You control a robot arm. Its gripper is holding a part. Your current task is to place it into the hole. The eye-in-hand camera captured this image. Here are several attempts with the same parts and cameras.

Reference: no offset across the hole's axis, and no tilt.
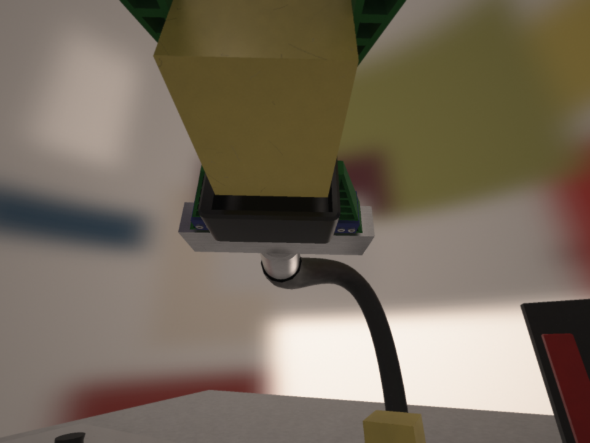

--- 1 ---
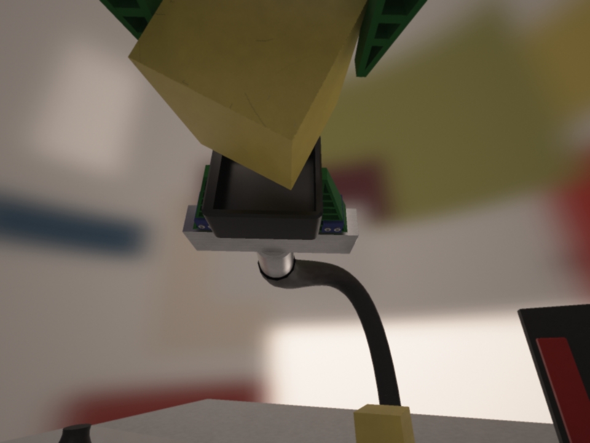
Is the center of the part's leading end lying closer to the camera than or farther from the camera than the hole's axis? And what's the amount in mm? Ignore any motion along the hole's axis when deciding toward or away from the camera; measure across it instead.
farther, 3.5 mm

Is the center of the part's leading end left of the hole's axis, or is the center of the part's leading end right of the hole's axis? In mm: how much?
right, 3.9 mm

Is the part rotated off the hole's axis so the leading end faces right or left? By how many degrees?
right, 2°

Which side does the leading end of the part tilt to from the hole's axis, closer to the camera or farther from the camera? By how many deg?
farther, 22°

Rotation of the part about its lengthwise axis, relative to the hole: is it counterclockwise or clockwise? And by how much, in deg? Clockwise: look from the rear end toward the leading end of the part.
clockwise, 26°
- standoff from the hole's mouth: 36.6 mm
